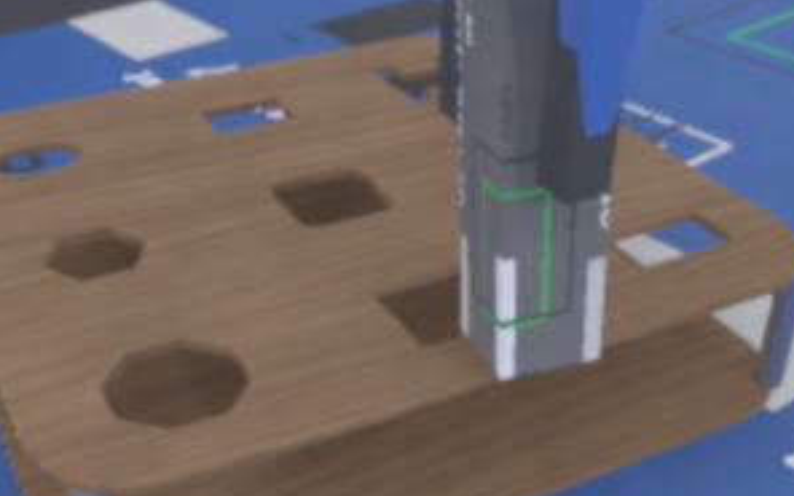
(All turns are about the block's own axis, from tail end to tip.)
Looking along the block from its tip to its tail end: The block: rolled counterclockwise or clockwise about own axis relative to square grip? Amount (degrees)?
10° counterclockwise
